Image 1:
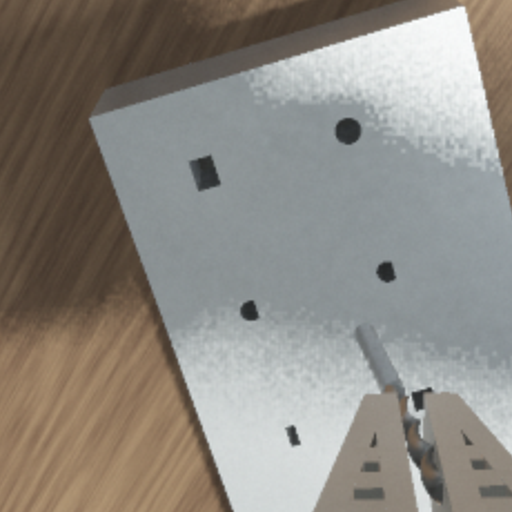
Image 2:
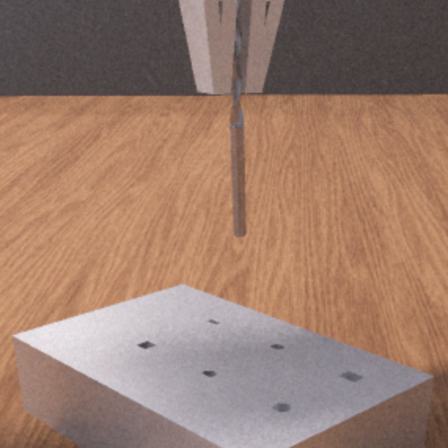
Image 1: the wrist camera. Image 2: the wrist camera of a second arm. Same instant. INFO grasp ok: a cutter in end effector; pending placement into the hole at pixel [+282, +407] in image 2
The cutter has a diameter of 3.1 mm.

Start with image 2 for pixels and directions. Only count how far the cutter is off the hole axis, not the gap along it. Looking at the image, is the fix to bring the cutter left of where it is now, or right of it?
The fix is to bring it right.
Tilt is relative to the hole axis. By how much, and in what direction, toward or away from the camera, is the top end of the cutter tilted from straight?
5° toward the camera
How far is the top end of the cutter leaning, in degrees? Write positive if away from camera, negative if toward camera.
-5°
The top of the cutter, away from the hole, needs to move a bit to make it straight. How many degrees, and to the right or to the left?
2° to the right
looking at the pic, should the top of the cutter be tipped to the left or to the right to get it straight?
right
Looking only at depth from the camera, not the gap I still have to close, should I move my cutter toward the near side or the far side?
Toward the near side.
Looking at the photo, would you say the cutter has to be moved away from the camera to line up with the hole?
No
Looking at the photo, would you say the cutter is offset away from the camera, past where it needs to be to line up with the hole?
Yes
